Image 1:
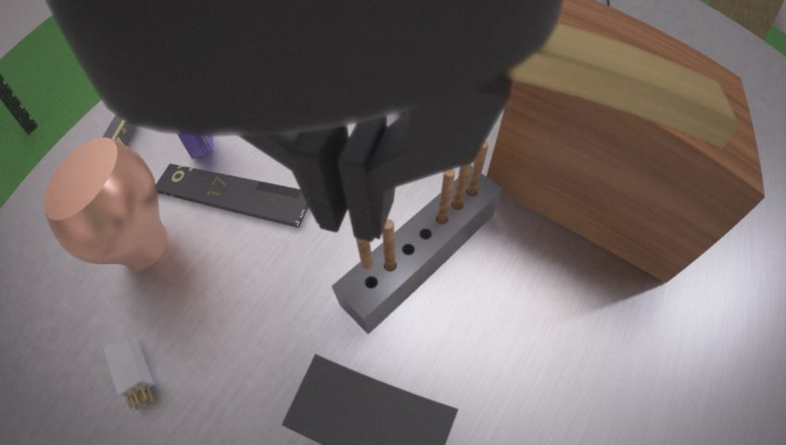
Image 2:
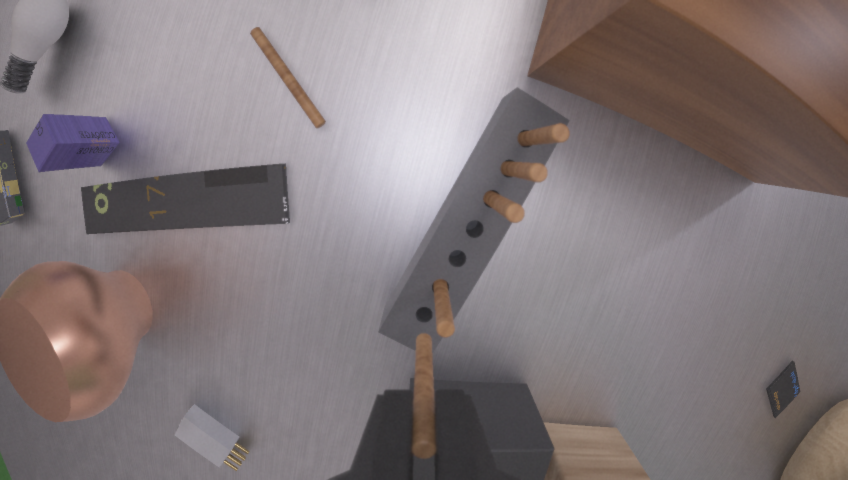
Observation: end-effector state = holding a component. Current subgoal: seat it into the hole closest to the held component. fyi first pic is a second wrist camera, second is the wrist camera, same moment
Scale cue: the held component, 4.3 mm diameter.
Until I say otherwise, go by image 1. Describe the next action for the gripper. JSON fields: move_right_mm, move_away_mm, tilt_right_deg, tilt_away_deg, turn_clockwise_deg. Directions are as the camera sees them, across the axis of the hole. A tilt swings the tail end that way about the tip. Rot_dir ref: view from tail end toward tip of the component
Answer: {"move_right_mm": 0.3, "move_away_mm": 0.3, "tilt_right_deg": 0, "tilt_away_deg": 0, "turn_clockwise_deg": 0}
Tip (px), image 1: [367, 264]
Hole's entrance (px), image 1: [371, 282]
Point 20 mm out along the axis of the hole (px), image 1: [367, 259]
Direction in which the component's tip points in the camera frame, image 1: [0.02, 0.53, 0.85]
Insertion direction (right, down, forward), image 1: [0.02, 0.53, 0.85]
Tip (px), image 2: [423, 339]
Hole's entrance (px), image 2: [424, 314]
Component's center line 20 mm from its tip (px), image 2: [423, 376]
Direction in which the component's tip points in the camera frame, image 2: [0.00, -0.20, 0.98]
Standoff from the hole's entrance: 17.4 mm
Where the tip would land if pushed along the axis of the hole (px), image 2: [423, 316]
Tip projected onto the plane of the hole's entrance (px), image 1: [370, 283]
